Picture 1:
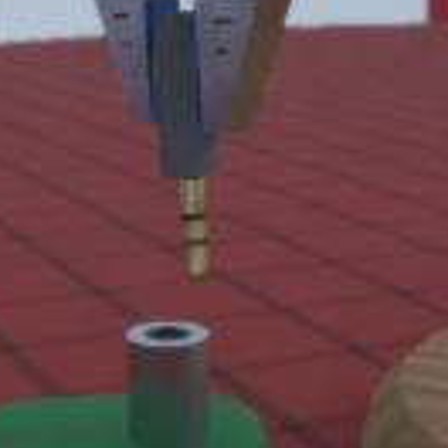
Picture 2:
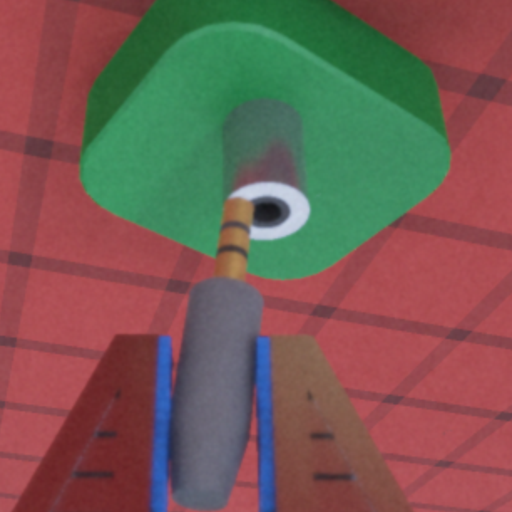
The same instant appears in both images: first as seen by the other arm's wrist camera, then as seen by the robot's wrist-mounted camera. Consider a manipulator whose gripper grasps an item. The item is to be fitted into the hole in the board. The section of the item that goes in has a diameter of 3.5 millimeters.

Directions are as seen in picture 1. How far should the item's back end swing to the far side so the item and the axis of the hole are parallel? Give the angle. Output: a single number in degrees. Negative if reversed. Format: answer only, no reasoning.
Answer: -6

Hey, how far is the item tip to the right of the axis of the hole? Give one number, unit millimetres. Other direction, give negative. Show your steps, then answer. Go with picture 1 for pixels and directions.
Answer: Tip at (197, 274), hole at (167, 333)
Gap along the axis ≈ 6.0 mm
Pushed straight in, it lands at (197, 315)
Its miss has a component of 30.3 px right
Scale that way ≈ 7.19 px/mm
Offset = 30.3 / 7.19 = 4.2 mm
=> 4.2

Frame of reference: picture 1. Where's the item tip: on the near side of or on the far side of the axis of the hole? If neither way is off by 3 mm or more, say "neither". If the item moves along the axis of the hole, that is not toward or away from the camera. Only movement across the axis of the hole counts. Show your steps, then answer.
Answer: Picture 1: tip at (197, 274), hole at (167, 333)
Picture 2: tip at (238, 203), hole at (265, 212)
Let g be the gap along the axis, d the offset away from picture 1's camera, and s the offset to the right in picture 1
s ≈ 4.2 mm
In picture 1 it looks 8.3 mm out along the axis: 0.95 g + 0.3 d = 8.3
In picture 2 it looks -3.1 mm across the axis (right is positive): -0.72 d + 0.7 s = -3.1
Solving: g = 6.1 mm, d = 8.4 mm
=> far side
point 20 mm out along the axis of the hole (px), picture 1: (164, 188)
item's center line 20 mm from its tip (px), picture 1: (187, 132)
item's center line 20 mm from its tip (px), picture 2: (219, 346)
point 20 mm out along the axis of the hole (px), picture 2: (270, 345)
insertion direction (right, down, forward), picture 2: [0.01, -0.84, 0.55]
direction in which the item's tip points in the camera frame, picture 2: [0.13, -0.81, 0.57]
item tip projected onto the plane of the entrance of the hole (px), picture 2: (238, 165)

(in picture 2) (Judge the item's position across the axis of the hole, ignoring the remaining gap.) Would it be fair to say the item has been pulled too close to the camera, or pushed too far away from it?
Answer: pulled

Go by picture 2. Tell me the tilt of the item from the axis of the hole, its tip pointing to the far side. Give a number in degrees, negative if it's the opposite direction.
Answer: 2
